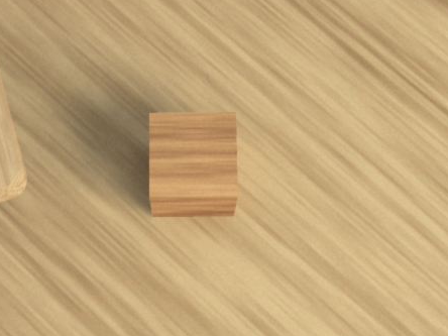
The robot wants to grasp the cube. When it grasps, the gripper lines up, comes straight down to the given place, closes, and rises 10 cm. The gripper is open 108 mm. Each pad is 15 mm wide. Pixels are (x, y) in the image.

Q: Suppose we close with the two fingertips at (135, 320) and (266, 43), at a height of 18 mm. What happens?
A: It's held firmly, and lifts cleanly.
